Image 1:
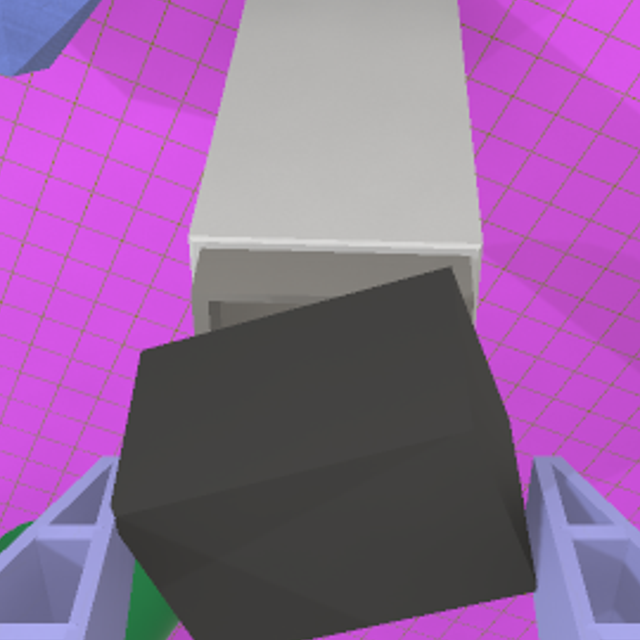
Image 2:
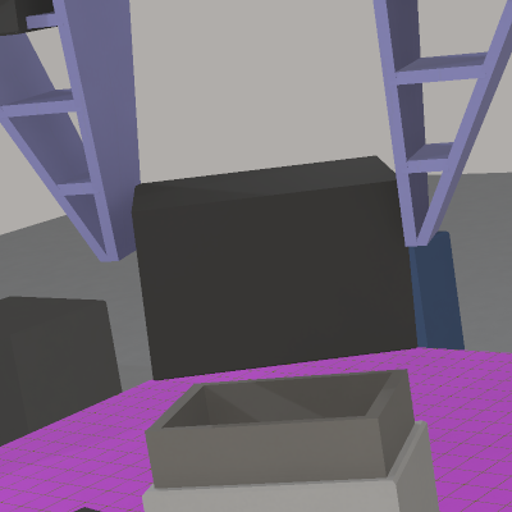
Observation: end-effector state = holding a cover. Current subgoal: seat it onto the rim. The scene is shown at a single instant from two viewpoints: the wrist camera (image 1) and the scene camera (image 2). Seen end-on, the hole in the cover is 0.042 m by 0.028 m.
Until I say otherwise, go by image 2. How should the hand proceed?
Swing the cover's tail end 2° to the left, pivoting on its leading end. Turn it 20° clockwise, as seen from its tail end. Move the cover 1.6 mm to the left and 4.5 mm toward the viewer. Then push it straight on.

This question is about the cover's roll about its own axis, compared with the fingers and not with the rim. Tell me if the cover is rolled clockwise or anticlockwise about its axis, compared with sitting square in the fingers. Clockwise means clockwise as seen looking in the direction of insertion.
Anticlockwise
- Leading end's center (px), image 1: (329, 384)
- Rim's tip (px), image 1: (331, 364)
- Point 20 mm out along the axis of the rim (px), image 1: (325, 468)
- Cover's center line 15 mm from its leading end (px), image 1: (329, 467)
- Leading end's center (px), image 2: (279, 341)
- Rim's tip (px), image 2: (279, 399)
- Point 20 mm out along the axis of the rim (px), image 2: (261, 288)
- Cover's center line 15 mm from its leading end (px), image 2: (269, 258)
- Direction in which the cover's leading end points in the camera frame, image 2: [0.11, 0.97, 0.20]
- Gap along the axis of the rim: 9.0 mm
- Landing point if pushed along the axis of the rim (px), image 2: (287, 390)
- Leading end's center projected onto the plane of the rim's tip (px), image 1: (332, 340)
